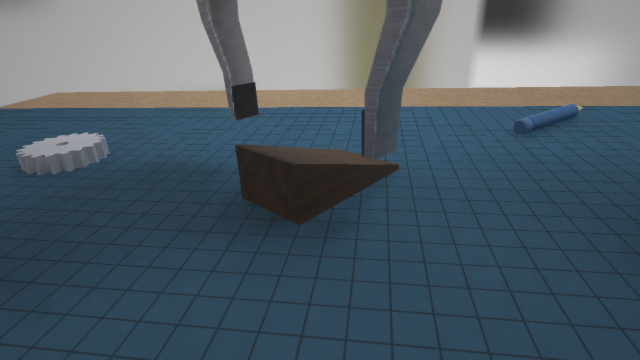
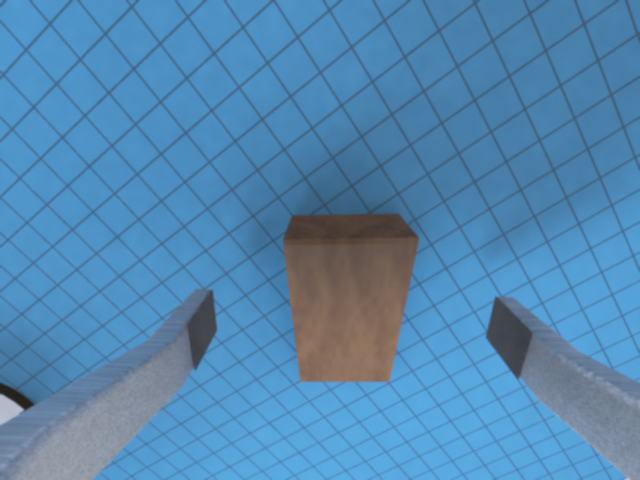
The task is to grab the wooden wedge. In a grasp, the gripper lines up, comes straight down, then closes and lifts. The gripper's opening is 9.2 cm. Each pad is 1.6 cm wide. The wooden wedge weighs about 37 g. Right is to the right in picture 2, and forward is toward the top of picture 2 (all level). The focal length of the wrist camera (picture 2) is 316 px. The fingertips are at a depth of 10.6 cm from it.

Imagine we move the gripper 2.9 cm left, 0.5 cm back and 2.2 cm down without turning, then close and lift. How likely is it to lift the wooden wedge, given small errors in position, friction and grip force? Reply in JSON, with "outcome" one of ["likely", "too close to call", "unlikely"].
{"outcome": "unlikely"}

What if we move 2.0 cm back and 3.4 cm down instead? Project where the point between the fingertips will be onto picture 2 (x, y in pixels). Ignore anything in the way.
(344, 310)

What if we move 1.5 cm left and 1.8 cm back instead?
(309, 356)

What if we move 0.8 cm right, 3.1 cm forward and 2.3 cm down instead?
(371, 207)
